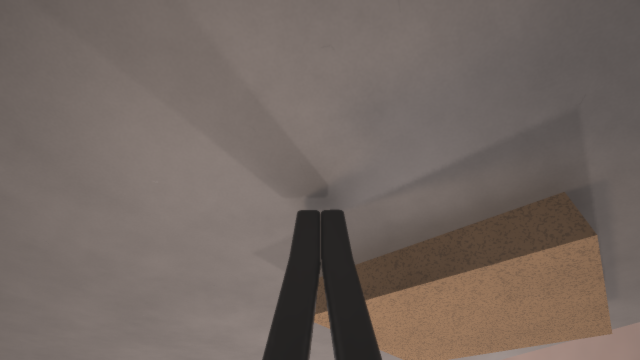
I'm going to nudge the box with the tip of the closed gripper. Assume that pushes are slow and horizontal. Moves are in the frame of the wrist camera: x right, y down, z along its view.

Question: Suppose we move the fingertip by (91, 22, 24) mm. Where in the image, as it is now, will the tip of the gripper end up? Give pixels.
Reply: (501, 255)

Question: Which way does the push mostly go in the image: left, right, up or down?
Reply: right

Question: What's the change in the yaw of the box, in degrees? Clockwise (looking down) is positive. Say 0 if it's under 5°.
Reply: 19
